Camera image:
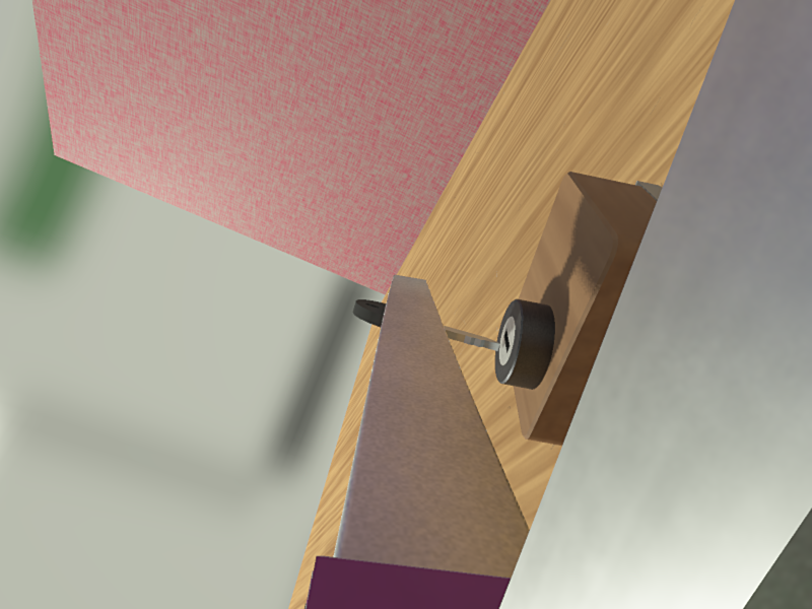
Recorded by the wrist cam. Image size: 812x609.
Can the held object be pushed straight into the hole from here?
Not yet. Tilt the held object's rear end 5 degrees toward the bottom of the picture and 3 degrees further from the camera, pivoting on its tip. Turn it 24 degrees clockwise, as seen from its rear end. Shift the held object 2.1 mm toward the top of the picture and 4.0 mm nearer to the camera. Then push it straight in.
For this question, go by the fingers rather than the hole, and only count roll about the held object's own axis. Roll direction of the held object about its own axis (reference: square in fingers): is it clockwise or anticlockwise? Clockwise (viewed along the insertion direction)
anticlockwise
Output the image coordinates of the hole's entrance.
(506, 340)
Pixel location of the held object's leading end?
(497, 346)
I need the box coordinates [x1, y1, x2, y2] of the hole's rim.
[503, 328, 510, 354]
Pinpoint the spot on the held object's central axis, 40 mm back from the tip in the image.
(362, 308)
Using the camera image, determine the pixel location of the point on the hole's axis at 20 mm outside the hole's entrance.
(436, 327)
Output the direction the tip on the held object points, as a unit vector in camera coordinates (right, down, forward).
[0.96, 0.27, 0.10]
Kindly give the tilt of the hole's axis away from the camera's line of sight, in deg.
75 degrees
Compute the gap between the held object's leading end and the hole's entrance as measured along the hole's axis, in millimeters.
1.2 mm
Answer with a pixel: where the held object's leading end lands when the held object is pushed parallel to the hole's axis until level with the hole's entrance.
(502, 347)
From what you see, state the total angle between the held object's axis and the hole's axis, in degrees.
6 degrees
